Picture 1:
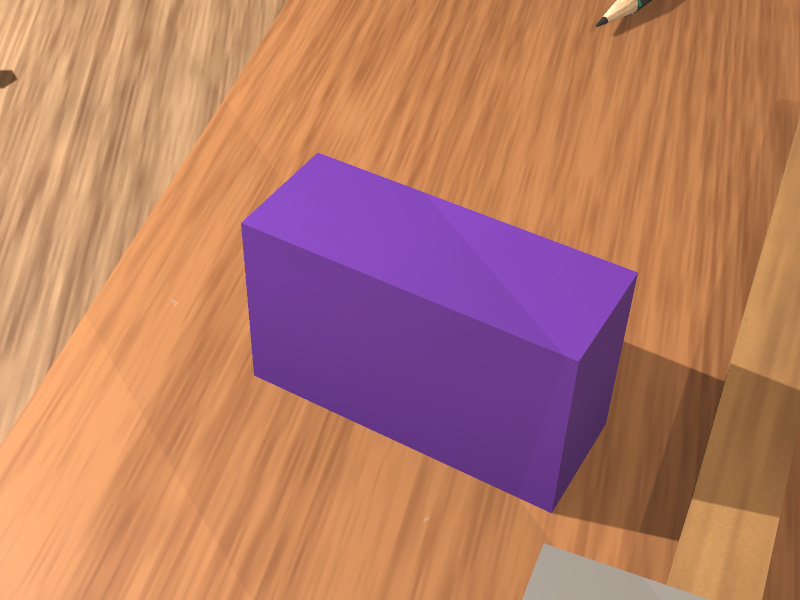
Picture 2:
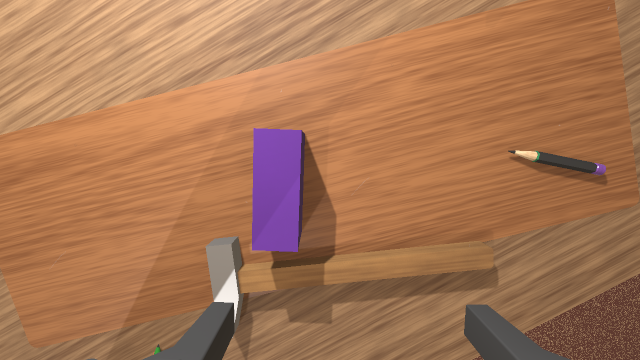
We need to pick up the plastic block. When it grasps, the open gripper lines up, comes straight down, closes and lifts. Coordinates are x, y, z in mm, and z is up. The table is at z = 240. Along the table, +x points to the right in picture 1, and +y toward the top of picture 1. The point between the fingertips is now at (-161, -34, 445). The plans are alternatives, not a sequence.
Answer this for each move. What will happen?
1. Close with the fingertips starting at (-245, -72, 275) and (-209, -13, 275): It's held firmly, and lifts cleanly.
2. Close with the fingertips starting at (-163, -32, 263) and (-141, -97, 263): It slips out as the fingers close.
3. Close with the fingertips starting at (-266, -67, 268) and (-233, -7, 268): The fingers miss it, and close on air.
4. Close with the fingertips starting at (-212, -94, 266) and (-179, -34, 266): It's held firmly, and lifts cleanly.
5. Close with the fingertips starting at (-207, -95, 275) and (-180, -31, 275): It's held firmly, and lifts cleanly.
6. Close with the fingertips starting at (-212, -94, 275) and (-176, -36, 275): It's held firmly, and lifts cleanly.
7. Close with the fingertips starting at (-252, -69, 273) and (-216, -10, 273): It's held firmly, and lifts cleanly.
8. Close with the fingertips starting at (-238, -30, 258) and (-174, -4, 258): A finger hits the plastic block on the way in.
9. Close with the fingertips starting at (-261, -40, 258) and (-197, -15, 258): It slips out as the fingers close.
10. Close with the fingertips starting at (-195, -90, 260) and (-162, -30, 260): It's held firmly, and lifts cleanly.
